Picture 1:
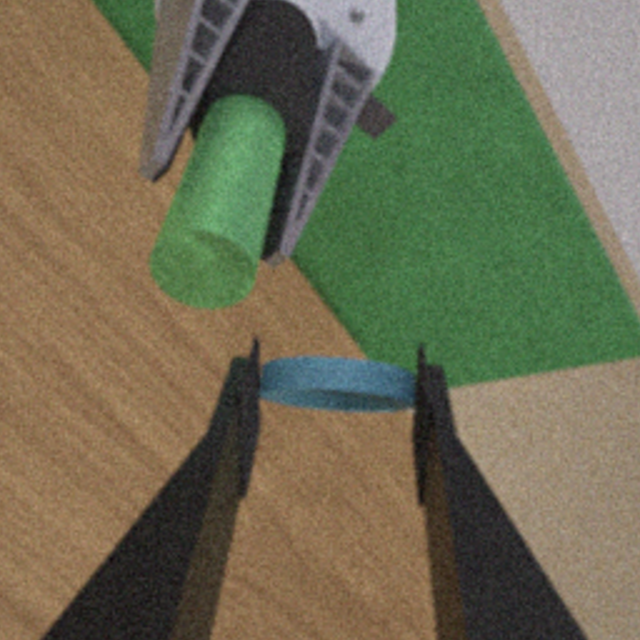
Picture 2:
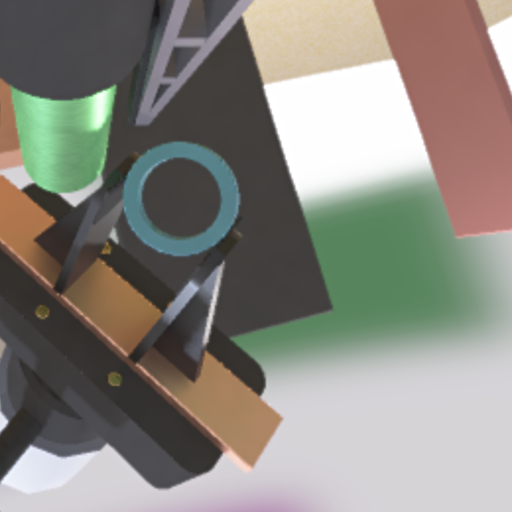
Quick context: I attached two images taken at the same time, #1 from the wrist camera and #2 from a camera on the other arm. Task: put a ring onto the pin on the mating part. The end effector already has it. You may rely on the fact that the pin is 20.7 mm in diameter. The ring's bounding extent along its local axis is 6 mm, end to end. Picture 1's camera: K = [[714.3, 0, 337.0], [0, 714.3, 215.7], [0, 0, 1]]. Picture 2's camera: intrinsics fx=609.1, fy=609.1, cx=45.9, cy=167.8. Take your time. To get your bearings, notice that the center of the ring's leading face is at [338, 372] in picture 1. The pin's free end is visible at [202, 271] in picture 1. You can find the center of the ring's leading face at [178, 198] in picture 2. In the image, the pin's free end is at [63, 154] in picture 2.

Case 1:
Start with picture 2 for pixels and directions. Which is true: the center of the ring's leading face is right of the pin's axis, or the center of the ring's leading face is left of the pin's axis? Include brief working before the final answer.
Leading end at [178, 198], pin at [63, 154]
Gap along the axis ≈ 11.3 mm
Pushed straight on, it lands at [186, 183]
Its miss has a component of 125.7 px right
Scale that way ≈ 4.1 px/mm
Offset = 125.7 / 4.1 = 30.7 mm
So: right
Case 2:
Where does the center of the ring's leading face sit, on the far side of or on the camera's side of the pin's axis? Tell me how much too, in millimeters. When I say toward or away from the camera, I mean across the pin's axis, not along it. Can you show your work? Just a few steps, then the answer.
Picture 2: leading end at [178, 198], pin at [63, 154]
Picture 1: leading end at [338, 372], pin at [202, 271]
Let g be the gap along the axis, d the offset away from picture 2's camera, and s the offset to the right in picture 2
s ≈ 30.6 mm
In picture 2 it looks 11.8 mm out along the axis: 0.4 g - 0.89 d + 0.23 s = 11.8
In picture 1 it looks 11.5 mm out along the axis: 0.69 g + 0.71 d + 0.13 s = 11.5
Solving: g = 11.2 mm, d = -0.3 mm
So: camera's side, 0.3 mm
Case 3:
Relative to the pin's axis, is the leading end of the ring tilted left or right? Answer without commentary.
left
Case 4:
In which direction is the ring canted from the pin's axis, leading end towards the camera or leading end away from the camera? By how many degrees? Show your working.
Leading end at [178, 198]
10 mm back along its center line: [183, 195]
If it were straight, that would be at [172, 211]
The difference has a component of 15.5 px away from the camera
At about 3.4 px/mm, that's 15.5 / 3.4 = 4.6 mm
Its back end leans asin(4.6 / 10) = 27° that way, so its leading end points towards the camera
So: towards, 27°
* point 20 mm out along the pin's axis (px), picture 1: [178, 349]
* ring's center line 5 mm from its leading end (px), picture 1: [336, 398]
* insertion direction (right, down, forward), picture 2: [-0.03, -0.38, -0.92]
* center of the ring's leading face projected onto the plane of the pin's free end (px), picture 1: [341, 329]
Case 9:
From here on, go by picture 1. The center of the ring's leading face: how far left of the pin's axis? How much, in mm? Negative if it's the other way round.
-29.1
